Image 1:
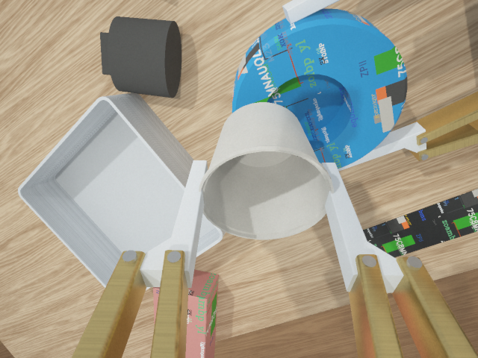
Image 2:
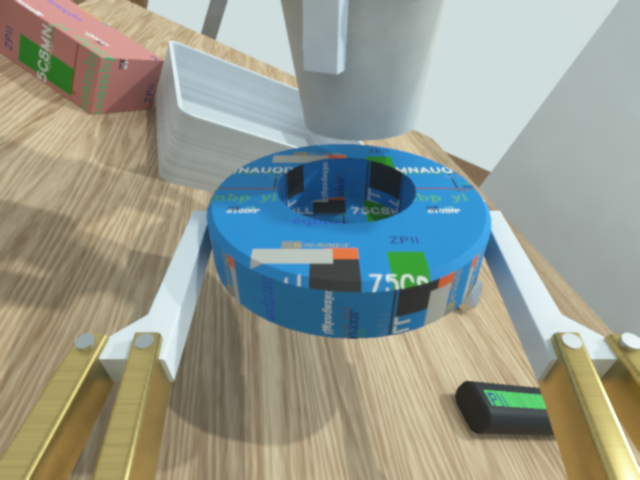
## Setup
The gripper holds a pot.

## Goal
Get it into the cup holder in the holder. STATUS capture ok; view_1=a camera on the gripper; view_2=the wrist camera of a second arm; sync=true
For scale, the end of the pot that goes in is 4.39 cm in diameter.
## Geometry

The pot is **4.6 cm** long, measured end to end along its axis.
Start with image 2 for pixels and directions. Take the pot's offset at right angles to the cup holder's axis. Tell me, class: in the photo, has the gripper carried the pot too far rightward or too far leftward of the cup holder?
It has carried it too far rightward.

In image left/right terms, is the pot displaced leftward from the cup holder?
No

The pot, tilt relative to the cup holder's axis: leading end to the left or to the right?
right

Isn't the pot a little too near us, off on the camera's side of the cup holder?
No
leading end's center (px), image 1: (261, 137)
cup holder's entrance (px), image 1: (306, 116)
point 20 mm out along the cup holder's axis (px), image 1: (312, 136)
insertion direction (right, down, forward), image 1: [0.01, -0.67, 0.74]
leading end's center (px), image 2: (360, 120)
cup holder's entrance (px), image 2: (346, 186)
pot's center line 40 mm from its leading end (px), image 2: (362, 4)
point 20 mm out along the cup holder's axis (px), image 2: (348, 133)
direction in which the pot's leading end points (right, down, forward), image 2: [0.04, 0.83, 0.56]
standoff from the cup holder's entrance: 1.53 cm
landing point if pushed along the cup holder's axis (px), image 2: (358, 157)
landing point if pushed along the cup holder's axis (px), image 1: (260, 122)

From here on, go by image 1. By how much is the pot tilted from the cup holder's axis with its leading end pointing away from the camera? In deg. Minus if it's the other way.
-2

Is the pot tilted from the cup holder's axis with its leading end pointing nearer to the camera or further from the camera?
nearer

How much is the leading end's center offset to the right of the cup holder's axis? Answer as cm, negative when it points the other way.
-2.67

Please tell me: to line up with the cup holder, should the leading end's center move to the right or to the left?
right
